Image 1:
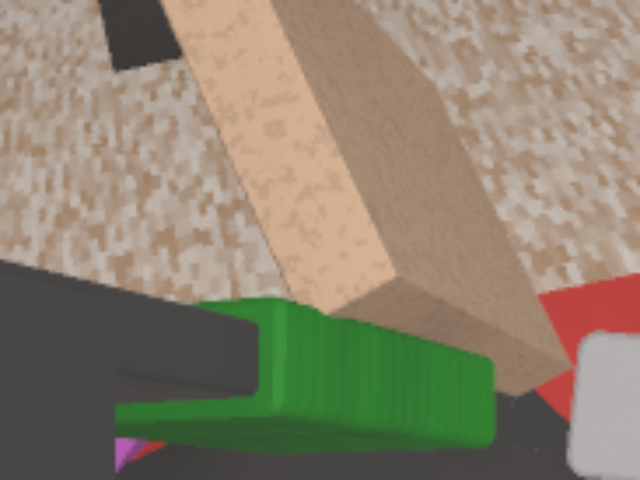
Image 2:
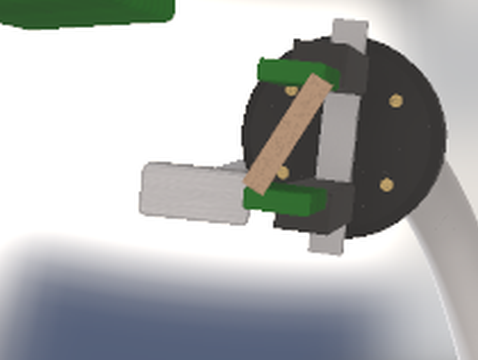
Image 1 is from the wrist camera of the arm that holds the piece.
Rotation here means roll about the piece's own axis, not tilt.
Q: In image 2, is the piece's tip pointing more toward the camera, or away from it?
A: toward

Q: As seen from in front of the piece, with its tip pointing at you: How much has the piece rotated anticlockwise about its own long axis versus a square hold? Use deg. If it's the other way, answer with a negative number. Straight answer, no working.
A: -26

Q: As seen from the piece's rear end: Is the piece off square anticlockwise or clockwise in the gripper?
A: anticlockwise
